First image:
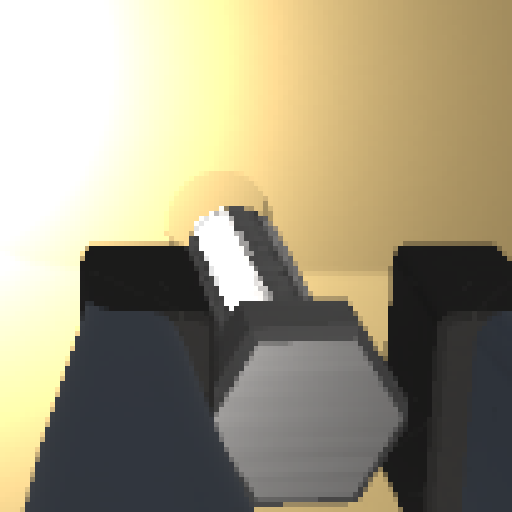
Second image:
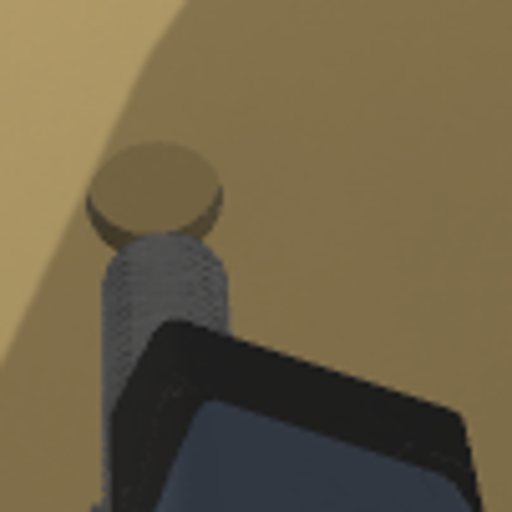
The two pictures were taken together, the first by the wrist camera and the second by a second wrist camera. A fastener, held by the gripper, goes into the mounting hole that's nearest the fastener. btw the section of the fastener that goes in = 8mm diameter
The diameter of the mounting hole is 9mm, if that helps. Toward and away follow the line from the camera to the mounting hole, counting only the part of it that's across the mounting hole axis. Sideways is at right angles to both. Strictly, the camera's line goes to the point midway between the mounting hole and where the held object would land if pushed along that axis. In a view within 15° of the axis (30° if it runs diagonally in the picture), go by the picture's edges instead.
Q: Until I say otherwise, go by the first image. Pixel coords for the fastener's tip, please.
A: [233, 251]

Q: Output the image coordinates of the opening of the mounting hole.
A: [218, 220]

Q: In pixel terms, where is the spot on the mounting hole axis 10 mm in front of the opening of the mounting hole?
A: [233, 256]

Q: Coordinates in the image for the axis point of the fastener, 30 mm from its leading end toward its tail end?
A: [290, 384]

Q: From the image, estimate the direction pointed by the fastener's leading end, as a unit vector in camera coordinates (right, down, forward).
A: [0.00, -0.30, 0.95]

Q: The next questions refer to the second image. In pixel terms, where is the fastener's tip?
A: [163, 282]

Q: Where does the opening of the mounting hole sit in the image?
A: [154, 201]

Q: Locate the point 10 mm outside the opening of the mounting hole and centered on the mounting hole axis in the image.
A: [157, 280]

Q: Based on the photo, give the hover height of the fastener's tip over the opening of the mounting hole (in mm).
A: 10.1 mm

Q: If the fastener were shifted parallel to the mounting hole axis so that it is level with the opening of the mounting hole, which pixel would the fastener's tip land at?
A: [160, 203]

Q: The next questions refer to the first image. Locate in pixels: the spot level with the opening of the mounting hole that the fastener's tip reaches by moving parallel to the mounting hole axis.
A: [218, 216]

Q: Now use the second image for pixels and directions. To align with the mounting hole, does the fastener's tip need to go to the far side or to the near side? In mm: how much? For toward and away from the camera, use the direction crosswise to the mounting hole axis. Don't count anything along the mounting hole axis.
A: Near side, 0.2 mm
